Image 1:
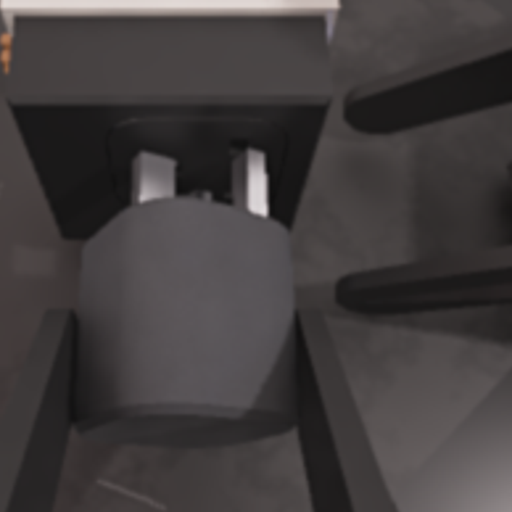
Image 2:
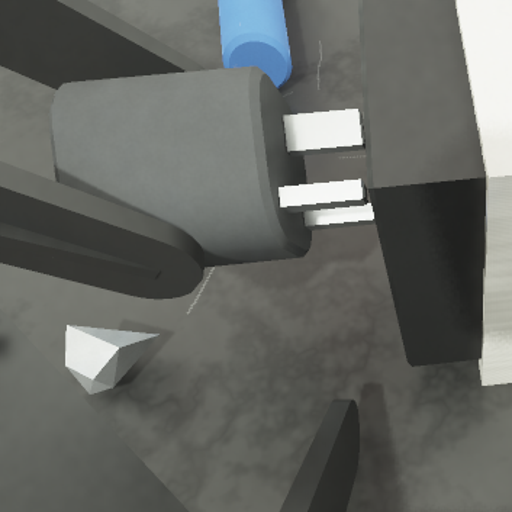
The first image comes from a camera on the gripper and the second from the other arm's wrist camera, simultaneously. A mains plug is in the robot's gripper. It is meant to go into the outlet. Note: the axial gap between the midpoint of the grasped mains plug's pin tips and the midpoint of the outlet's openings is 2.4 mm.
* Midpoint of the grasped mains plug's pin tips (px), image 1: (184, 166)
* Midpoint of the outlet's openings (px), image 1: (196, 170)
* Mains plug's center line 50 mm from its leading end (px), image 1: (183, 391)
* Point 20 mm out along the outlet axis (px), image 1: (196, 250)
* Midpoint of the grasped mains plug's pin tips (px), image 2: (367, 162)
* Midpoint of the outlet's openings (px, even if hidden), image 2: (382, 189)
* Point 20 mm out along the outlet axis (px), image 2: (297, 197)
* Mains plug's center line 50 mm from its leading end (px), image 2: (146, 183)
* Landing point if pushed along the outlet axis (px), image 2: (377, 161)
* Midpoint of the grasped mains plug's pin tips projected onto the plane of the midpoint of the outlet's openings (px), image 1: (184, 156)

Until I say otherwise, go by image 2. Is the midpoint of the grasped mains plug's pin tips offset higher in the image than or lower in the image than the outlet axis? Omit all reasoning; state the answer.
Higher

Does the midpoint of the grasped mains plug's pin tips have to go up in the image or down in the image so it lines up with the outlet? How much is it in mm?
Down, 6 mm

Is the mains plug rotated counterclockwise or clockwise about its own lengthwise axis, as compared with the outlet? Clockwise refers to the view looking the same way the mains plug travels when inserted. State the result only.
Clockwise

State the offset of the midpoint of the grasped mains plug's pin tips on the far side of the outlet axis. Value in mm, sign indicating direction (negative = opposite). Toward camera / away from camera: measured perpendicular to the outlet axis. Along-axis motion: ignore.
-3
